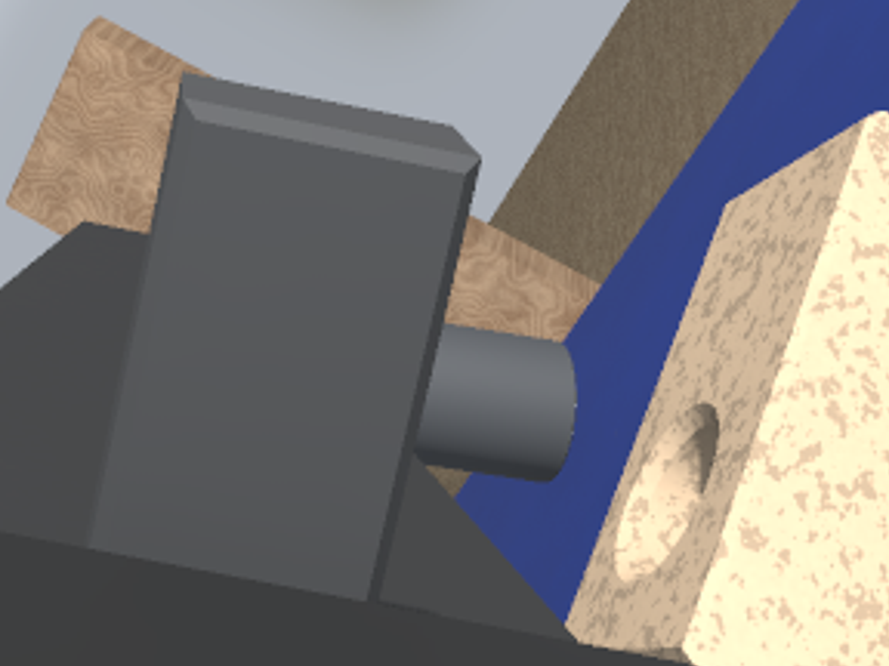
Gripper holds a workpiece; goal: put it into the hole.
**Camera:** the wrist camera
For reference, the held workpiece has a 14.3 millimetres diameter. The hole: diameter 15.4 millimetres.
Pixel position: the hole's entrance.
[665, 490]
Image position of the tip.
[553, 411]
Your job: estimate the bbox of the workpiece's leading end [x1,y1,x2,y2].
[529, 341, 579, 483]
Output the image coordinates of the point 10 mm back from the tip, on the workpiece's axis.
[458, 396]
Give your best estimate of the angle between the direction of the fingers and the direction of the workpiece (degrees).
87
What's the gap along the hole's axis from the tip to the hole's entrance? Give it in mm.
10 mm
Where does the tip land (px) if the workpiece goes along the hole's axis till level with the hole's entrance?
[638, 458]
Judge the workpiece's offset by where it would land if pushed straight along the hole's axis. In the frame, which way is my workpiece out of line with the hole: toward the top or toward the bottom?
top
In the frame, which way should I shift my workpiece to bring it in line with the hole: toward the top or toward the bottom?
bottom
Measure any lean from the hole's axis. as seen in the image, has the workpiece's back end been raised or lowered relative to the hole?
it's been lowered.
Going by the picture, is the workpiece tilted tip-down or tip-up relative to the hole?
tip-up
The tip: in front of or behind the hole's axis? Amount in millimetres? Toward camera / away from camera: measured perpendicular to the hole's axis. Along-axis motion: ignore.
12 mm behind
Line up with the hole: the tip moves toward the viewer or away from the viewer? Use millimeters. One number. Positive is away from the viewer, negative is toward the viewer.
-12
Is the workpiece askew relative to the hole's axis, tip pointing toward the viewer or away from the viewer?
Away
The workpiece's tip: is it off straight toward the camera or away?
Away, by 7°.
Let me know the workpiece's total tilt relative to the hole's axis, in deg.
21
